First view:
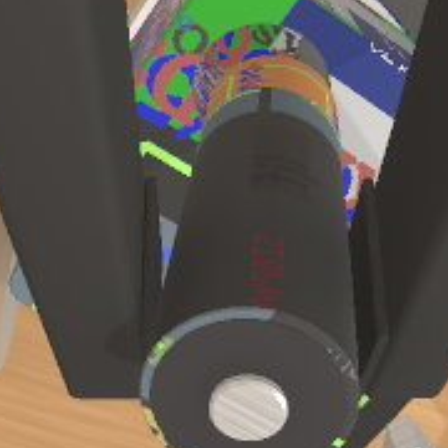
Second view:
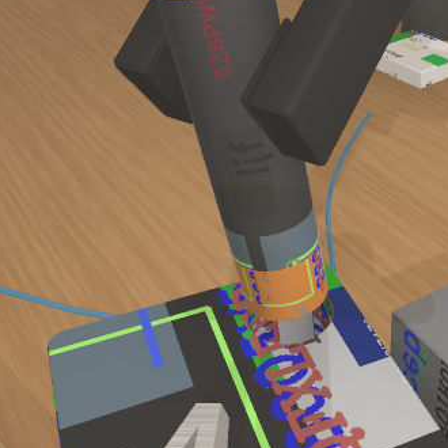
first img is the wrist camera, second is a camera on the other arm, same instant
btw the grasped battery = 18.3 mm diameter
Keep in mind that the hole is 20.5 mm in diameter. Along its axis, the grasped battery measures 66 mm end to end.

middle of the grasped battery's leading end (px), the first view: (272, 115)
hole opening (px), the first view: (261, 89)
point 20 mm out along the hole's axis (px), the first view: (269, 135)
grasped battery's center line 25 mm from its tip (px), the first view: (266, 191)
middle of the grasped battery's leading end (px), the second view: (287, 294)
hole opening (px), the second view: (289, 312)
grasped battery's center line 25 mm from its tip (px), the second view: (264, 198)
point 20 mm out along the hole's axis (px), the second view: (282, 243)
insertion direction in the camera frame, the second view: [0.00, 0.74, 0.68]
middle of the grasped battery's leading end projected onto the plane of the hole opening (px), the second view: (290, 318)
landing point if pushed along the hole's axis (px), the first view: (269, 99)
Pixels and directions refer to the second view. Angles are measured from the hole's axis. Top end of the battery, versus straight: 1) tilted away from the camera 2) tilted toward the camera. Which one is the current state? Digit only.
1
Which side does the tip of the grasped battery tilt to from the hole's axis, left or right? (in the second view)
right
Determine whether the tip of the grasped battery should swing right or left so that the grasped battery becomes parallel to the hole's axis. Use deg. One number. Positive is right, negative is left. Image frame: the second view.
-5
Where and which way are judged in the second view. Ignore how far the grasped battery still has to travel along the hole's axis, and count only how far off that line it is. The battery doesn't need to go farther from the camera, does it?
Yes, it does.
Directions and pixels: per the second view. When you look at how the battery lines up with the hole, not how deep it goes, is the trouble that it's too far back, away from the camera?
No
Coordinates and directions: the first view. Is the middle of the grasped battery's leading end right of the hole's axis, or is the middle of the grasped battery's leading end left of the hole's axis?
right
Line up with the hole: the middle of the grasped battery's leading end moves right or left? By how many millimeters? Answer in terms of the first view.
0.8 mm left
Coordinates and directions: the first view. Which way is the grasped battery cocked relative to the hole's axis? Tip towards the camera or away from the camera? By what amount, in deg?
1 degree towards
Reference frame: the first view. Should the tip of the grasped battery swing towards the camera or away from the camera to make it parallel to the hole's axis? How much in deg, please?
1 degree away
